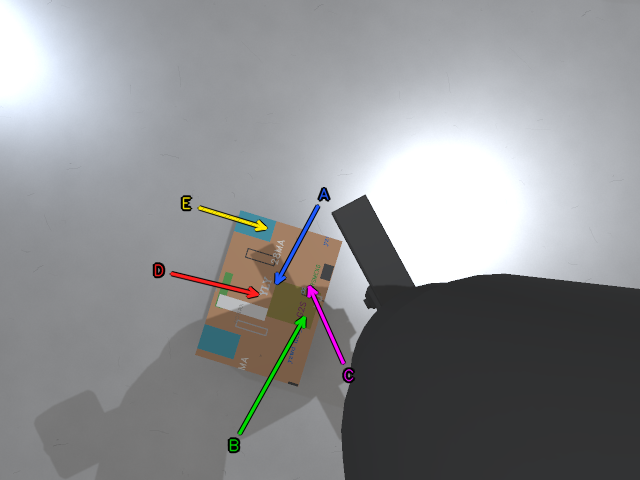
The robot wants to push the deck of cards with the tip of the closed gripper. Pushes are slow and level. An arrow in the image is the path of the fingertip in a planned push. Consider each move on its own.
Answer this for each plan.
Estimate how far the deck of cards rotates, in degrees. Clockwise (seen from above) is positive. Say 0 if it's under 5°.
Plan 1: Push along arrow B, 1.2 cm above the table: -27
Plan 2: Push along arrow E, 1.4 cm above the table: 23
